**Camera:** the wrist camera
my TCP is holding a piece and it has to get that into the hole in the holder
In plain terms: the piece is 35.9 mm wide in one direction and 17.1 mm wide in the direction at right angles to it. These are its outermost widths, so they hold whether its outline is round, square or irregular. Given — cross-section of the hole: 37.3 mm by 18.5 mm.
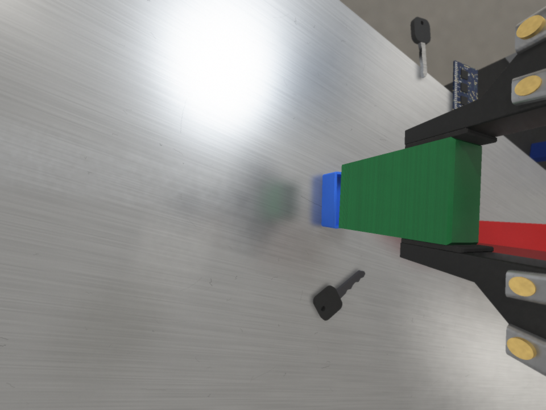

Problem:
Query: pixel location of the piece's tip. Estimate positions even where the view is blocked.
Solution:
[350, 197]

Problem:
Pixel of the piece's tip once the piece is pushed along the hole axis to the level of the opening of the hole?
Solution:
[324, 198]

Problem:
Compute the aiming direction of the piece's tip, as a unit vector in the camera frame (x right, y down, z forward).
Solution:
[-0.36, 0.00, 0.93]

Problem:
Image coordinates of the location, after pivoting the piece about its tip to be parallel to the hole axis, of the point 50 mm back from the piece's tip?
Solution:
[445, 192]

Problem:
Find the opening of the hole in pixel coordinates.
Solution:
[346, 200]

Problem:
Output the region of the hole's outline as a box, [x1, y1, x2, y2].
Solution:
[335, 174, 357, 226]

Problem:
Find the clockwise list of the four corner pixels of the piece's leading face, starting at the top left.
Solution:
[341, 167], [362, 170], [359, 226], [338, 226]

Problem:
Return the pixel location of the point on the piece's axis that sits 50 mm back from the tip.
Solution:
[445, 193]

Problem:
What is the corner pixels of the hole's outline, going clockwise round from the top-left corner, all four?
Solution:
[337, 174], [357, 176], [356, 225], [335, 226]

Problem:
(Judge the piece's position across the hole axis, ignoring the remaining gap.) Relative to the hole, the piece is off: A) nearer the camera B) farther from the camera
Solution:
A

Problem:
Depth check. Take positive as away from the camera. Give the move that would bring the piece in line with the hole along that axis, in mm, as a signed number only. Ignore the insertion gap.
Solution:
+19.0

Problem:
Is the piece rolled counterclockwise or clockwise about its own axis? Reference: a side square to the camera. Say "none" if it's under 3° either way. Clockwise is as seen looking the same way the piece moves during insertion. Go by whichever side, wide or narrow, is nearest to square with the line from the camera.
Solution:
clockwise
